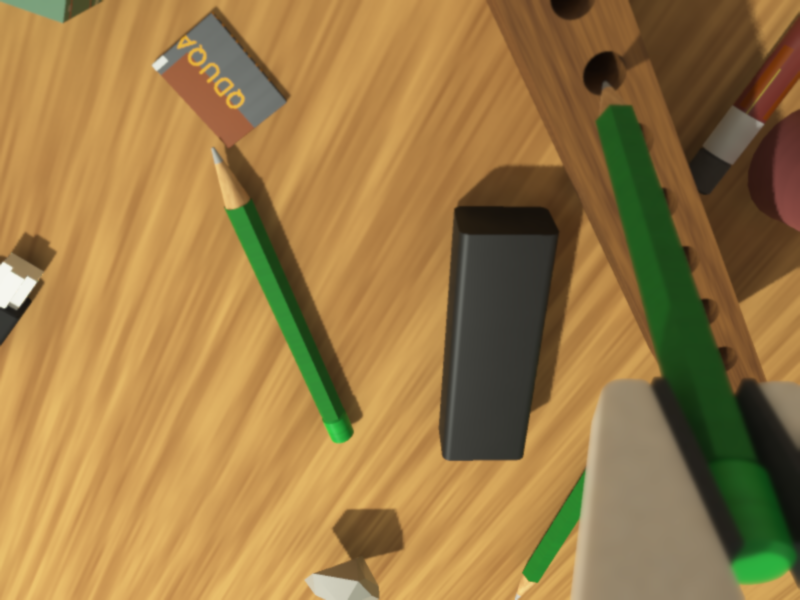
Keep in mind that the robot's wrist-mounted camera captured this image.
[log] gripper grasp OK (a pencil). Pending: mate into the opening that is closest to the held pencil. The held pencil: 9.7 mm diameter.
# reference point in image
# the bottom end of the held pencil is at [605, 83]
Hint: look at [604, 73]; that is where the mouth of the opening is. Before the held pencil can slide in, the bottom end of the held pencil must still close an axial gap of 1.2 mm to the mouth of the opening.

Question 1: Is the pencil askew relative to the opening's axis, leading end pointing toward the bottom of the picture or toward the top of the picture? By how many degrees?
Up, 10°
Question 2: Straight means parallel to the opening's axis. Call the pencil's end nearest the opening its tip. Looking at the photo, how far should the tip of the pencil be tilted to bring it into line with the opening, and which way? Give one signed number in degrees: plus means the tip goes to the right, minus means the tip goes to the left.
-6°
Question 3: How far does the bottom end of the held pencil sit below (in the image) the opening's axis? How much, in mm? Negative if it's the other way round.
+2.1
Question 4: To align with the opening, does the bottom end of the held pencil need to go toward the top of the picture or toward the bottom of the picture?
Up
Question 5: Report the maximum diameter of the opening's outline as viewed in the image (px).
48 px
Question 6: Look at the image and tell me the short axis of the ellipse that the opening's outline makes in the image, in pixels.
40 px
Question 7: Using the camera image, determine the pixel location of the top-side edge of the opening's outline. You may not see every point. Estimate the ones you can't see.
[608, 50]
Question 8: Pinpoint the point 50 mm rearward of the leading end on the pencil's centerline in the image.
[640, 199]
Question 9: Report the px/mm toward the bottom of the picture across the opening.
4.2
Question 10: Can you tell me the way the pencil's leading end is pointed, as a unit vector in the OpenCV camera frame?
[0.08, -0.67, 0.73]
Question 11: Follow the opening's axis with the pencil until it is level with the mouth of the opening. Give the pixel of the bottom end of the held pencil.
[603, 82]
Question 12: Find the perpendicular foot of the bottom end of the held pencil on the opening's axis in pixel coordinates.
[606, 74]
